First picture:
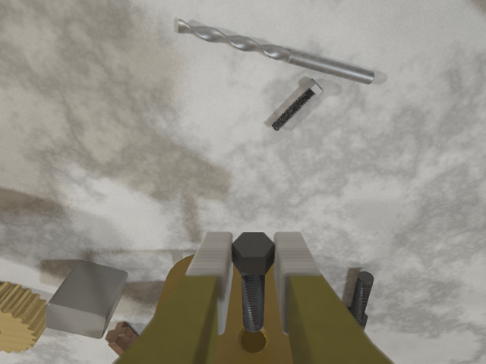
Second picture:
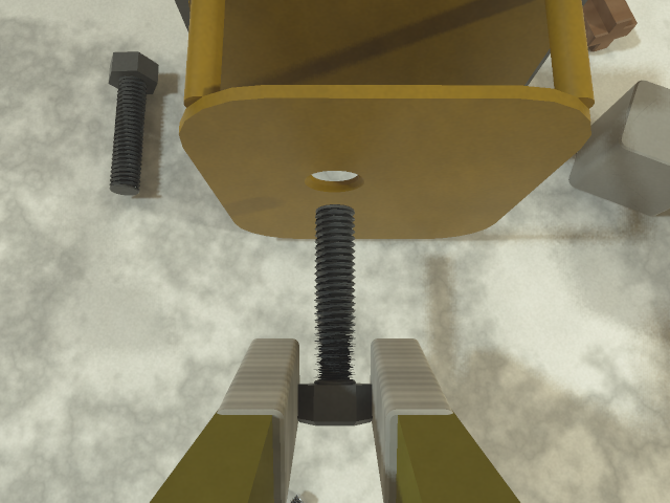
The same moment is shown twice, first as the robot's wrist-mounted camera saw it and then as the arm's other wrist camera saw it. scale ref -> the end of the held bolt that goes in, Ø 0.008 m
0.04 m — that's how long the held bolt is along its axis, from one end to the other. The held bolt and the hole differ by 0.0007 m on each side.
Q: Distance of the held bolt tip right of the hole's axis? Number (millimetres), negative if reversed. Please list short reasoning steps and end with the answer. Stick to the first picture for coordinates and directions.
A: Tip at (253, 323), hole at (253, 338)
Gap along the axis ≈ 4.6 mm
Pushed straight in, it lands at (253, 330)
Its miss has a component of 0.3 px left
Scale that way ≈ 2.63 px/mm
Offset = 0.3 / 2.63 = 0.1 mm
Answer: -0.1

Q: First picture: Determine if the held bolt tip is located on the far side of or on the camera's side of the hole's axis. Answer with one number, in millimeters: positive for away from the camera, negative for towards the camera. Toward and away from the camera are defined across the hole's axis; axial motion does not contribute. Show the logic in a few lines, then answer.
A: The first picture: tip at (253, 323), hole at (253, 338)
The second picture: tip at (335, 210), hole at (334, 182)
Let g be the gap along the axis, d the offset away from the first picture's camera, and s the offset to the right in the first picture
s ≈ -0.1 mm
In the first picture it looks 5.1 mm out along the axis: 0.51 g + 0.86 d = 5.1
In the second picture it looks 5.5 mm out along the axis: 0.93 g + 0.35 d = 5.5
Solving: g = 4.7 mm, d = 3.1 mm
Answer: 3.1

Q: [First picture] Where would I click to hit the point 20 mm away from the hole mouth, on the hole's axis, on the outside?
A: (253, 304)

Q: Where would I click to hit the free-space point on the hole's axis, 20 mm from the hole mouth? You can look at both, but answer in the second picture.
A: (334, 284)

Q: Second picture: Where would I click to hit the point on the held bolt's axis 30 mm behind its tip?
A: (335, 366)

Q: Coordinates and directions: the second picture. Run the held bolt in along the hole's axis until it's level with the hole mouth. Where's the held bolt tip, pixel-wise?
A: (335, 187)
